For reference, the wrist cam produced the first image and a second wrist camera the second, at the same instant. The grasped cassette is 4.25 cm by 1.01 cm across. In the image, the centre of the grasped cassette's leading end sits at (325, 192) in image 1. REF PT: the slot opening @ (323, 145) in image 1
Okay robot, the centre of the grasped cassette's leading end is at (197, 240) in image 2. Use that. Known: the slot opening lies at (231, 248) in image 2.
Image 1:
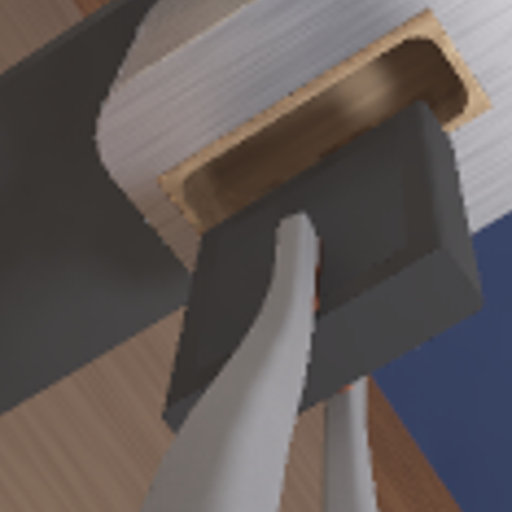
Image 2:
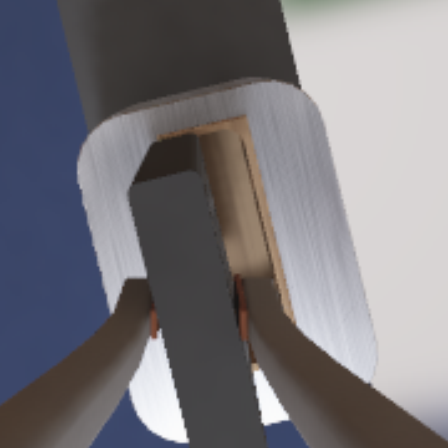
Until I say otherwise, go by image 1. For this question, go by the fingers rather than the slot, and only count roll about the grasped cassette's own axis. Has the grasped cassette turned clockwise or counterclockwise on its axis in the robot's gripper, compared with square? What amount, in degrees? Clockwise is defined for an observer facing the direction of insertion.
13.6° counterclockwise
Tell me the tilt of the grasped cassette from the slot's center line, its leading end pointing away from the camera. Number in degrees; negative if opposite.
0.5
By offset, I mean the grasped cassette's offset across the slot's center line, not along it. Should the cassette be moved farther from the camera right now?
No
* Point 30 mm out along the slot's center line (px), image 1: (318, 232)
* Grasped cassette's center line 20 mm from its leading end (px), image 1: (323, 250)
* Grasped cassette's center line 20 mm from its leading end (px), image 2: (198, 268)
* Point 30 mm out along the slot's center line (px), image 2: (239, 293)
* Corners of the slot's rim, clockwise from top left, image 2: (166, 142), (240, 125), (294, 353), (221, 371)
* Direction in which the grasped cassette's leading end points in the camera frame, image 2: [-0.01, -0.02, 1.00]
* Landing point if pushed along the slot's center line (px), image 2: (197, 238)
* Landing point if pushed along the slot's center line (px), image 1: (325, 186)
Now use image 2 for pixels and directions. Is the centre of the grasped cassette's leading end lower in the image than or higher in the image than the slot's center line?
Higher
